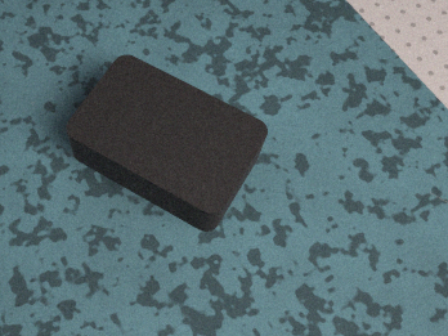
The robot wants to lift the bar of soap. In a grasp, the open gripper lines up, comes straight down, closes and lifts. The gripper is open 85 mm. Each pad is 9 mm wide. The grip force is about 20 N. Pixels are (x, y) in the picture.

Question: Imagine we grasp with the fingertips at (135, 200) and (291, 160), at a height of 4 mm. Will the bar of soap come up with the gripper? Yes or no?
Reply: No
